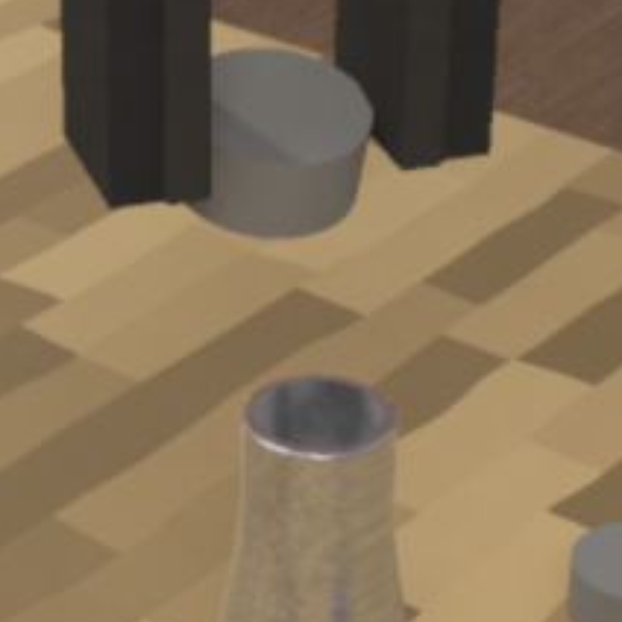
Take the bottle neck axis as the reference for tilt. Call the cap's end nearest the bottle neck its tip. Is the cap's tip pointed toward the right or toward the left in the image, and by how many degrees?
Toward the left, 7°

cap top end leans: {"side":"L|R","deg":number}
{"side":"R","deg":7}

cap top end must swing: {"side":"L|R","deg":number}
{"side":"L","deg":7}

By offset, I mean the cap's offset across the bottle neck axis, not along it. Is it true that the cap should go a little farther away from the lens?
No

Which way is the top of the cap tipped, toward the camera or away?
toward

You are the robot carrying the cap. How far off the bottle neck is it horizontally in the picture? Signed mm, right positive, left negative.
-8 mm
